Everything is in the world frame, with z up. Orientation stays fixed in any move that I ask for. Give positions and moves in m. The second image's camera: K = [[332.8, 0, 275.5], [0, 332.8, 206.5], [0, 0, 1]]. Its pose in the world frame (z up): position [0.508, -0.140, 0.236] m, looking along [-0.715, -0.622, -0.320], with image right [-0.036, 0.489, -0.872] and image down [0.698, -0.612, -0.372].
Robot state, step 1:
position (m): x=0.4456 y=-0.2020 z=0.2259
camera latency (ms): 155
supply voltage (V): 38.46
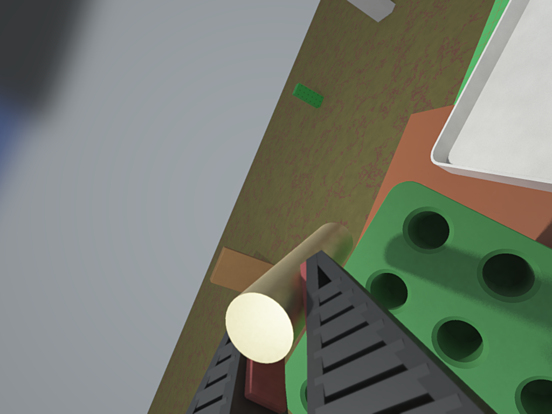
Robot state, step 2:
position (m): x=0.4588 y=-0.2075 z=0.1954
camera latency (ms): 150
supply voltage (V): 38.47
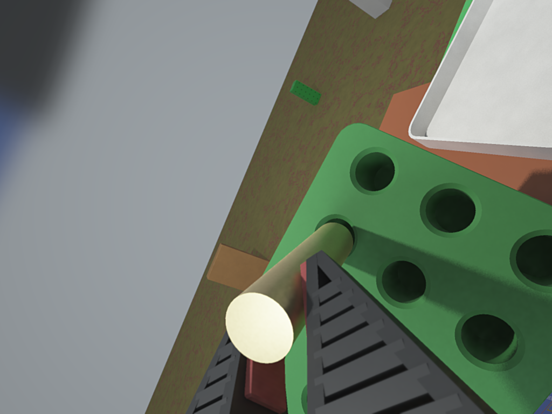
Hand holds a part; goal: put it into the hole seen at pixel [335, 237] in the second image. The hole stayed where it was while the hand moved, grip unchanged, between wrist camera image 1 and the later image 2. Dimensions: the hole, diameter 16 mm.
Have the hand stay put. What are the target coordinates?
x=0.4588 y=-0.2075 z=0.1954
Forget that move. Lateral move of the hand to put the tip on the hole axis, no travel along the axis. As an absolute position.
x=0.4573 y=-0.2073 z=0.1965
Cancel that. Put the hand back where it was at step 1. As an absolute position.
x=0.4456 y=-0.2020 z=0.2259
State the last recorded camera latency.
150 ms
